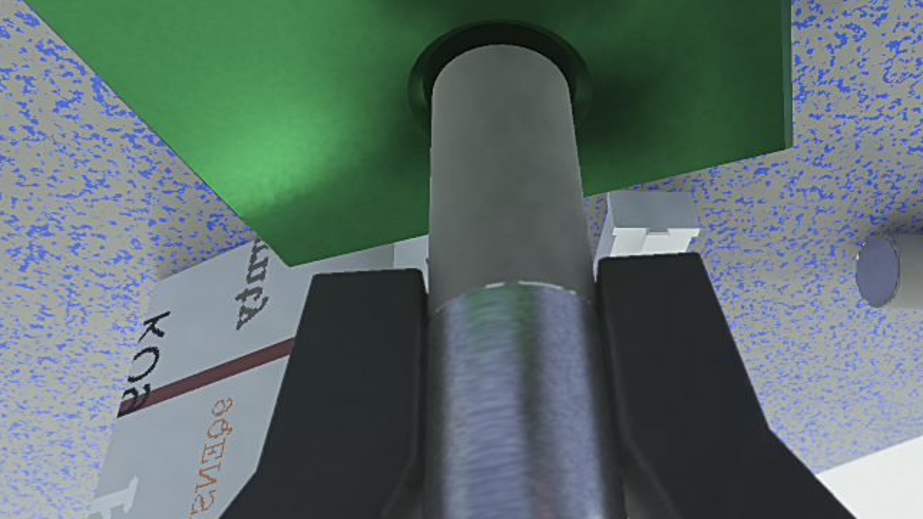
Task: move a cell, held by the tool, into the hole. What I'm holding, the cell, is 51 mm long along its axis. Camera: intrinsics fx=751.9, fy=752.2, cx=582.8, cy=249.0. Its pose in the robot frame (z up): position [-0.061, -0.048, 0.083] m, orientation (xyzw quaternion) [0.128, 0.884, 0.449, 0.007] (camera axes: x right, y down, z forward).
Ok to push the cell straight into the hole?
Yes. It's lined up and straight, so push it straight in.
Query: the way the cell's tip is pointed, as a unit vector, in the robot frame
[0.00, 0.00, -1.00]
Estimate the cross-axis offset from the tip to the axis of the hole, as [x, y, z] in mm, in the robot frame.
[0.0, 0.0, 0.0]
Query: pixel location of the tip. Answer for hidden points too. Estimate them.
[501, 97]
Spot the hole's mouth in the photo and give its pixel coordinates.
[501, 96]
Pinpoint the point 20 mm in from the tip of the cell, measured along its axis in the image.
[510, 248]
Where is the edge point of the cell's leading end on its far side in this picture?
[504, 146]
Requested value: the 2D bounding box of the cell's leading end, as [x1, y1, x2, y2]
[432, 42, 568, 146]
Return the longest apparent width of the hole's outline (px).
156
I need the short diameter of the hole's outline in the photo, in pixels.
119
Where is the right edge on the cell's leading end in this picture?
[568, 95]
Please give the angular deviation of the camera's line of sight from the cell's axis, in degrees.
41
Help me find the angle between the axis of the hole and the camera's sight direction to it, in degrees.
41
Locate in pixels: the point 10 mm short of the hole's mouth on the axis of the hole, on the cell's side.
[505, 166]
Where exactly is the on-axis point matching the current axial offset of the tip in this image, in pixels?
[501, 97]
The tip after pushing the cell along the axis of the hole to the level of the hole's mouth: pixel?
[501, 96]
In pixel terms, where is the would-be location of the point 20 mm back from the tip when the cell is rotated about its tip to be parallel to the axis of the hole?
[510, 248]
